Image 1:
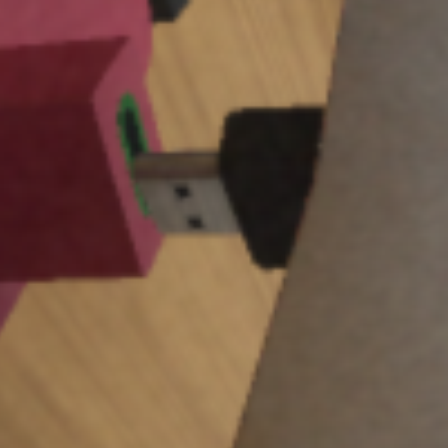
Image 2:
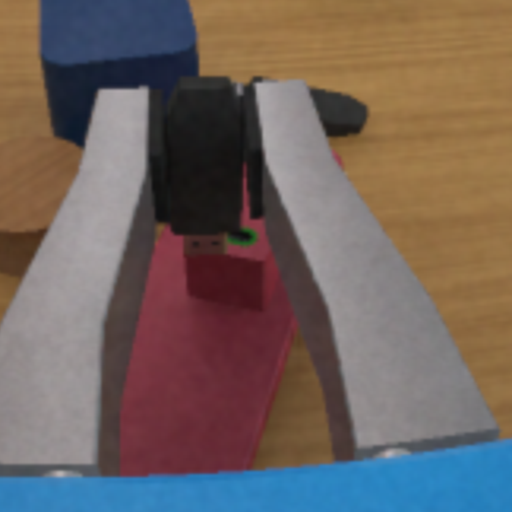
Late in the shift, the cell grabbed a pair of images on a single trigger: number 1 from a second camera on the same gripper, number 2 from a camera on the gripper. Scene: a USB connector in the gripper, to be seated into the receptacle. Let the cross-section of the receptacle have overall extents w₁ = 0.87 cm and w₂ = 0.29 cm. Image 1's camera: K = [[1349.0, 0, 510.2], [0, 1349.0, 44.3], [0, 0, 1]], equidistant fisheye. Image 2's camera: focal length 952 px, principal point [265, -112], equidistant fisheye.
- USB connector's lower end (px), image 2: [205, 251]
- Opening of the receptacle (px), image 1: [137, 156]
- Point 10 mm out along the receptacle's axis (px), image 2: [229, 197]
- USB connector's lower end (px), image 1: [148, 195]
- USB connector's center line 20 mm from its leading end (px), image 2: [205, 172]
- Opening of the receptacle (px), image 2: [231, 234]

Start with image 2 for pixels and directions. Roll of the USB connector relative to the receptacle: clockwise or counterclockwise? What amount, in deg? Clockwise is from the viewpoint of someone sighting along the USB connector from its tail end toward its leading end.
20° counterclockwise

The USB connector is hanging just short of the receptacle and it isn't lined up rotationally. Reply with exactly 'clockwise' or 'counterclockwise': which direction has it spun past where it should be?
counterclockwise

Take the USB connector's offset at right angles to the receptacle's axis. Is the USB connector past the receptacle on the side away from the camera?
No

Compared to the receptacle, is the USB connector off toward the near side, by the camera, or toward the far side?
Toward the near side, 8.1 mm.
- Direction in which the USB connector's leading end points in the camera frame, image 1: [-1.00, 0.05, 0.06]
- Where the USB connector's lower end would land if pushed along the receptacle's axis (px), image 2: [207, 265]

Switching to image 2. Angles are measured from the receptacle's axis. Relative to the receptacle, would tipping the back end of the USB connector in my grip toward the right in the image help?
No
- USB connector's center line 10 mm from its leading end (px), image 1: [281, 191]

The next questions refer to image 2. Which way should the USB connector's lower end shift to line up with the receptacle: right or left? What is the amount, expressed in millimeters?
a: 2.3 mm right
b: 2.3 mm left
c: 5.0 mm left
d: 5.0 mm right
d

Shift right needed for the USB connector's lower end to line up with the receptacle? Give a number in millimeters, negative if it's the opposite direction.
5.0
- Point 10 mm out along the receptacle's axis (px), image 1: [257, 148]

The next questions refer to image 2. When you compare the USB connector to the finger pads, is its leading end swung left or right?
Left
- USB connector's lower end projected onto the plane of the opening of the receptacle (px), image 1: [96, 198]
